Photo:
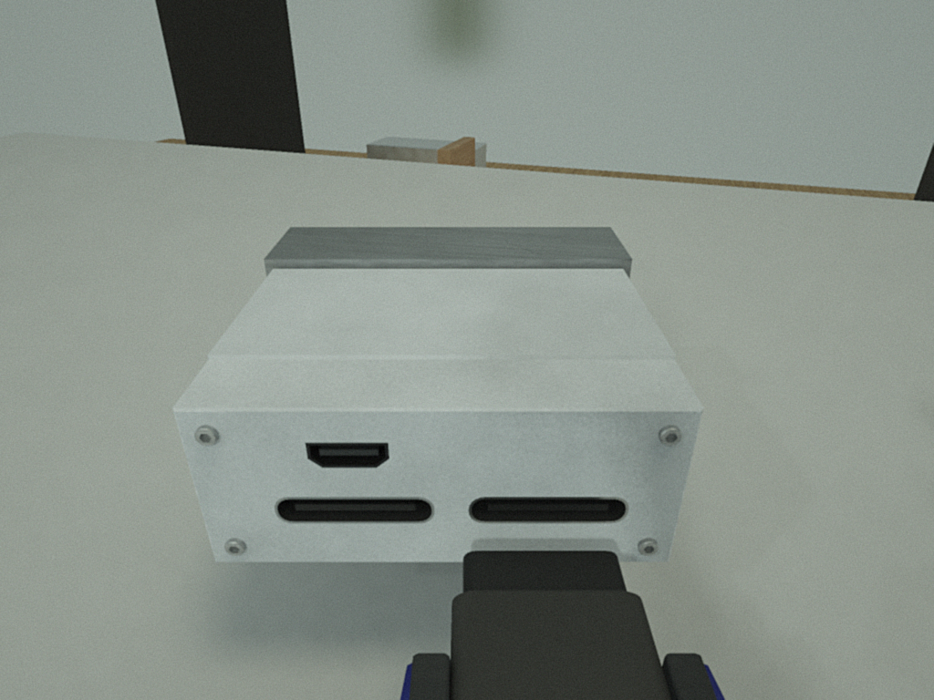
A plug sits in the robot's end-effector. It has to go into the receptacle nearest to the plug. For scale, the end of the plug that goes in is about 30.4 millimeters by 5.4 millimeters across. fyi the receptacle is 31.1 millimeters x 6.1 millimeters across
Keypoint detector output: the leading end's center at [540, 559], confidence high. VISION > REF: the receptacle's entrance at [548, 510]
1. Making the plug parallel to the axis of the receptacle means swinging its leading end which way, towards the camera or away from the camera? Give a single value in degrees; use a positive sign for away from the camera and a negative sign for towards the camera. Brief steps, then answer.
Leading end at [540, 559]
20 mm back along its center line: [552, 652]
If it were straight, that would be at [552, 652]
The difference has a component of 0.0 px towards the camera
At about 3.77 px/mm, that's 0.0 / 3.77 = 0.0 mm
Its tail end leans asin(0.0 / 20) = 0° that way
=> 0
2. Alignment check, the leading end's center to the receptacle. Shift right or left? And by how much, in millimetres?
right, 3.1 mm
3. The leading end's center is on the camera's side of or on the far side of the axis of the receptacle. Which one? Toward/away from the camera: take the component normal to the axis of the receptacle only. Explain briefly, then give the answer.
Leading end at [540, 559], receptacle at [548, 510]
Gap along the axis ≈ 6.7 mm
Pushed straight in, it lands at [536, 534]
Its miss has a component of 22.1 px away from the camera
Scale that way ≈ 3.61 px/mm
Offset = 22.1 / 3.61 = 6.1 mm
=> far side
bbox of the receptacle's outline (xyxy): [471, 498, 627, 521]
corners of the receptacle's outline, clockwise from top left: [472, 498], [627, 498], [623, 521], [471, 521]
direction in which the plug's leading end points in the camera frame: [0.00, -0.48, 0.88]
